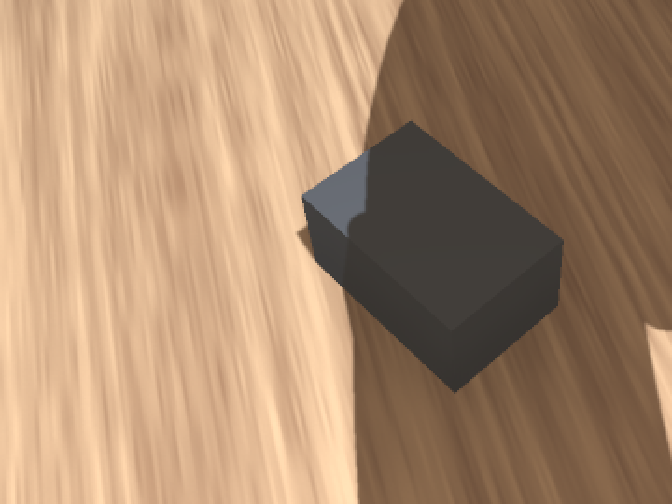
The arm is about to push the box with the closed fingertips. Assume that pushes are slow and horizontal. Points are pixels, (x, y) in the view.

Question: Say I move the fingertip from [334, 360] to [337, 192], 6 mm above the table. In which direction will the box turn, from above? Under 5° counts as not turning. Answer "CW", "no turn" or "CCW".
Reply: CW
